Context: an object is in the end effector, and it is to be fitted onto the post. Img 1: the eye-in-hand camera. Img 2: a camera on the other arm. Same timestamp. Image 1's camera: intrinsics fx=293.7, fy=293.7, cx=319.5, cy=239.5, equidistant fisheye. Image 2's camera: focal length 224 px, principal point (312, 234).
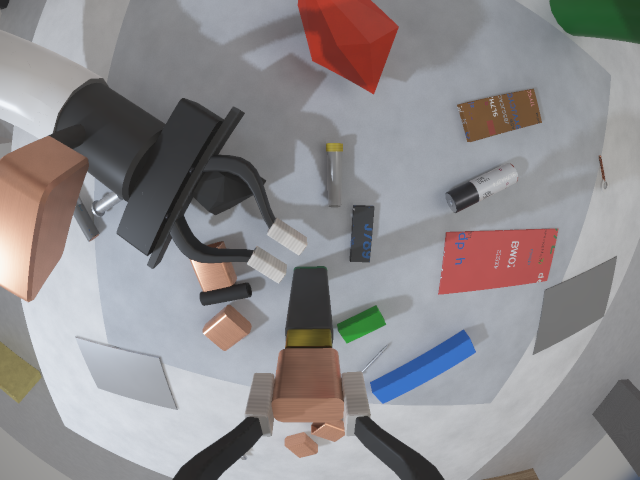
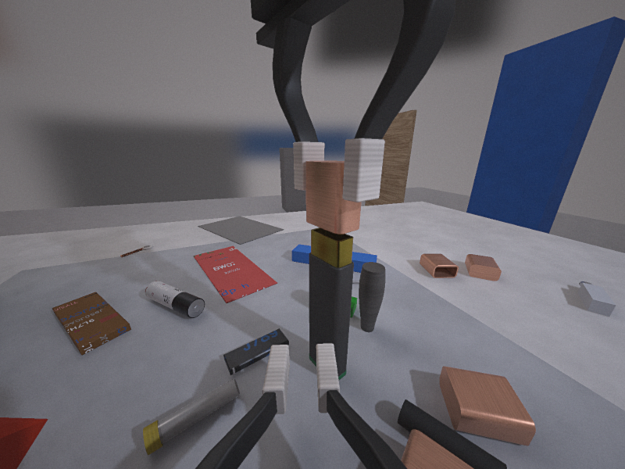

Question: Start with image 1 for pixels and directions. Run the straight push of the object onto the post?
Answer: Yes. It's lined up and straight, so slide it straight on.

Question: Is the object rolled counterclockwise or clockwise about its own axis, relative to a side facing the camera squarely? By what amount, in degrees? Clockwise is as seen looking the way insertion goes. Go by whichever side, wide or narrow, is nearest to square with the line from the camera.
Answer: counterclockwise, 3 degrees

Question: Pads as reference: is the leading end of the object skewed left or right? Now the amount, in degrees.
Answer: 0 degrees

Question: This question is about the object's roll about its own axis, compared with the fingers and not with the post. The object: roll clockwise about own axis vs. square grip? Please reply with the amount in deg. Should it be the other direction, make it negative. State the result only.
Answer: 0
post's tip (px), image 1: (308, 354)
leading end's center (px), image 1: (308, 360)
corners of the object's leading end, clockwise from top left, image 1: (277, 348), (338, 347), (338, 371), (280, 372)
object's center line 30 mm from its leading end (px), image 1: (308, 405)
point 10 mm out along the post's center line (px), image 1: (308, 367)
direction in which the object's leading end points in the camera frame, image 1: [-0.02, -0.31, 0.95]
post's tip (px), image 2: (331, 233)
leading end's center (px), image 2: (331, 224)
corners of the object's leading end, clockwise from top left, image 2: (303, 221), (325, 216), (362, 228), (339, 235)
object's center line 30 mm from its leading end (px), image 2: (333, 168)
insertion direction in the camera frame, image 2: [0.00, 0.94, 0.34]
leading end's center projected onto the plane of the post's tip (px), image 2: (331, 233)
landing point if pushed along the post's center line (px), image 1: (308, 354)
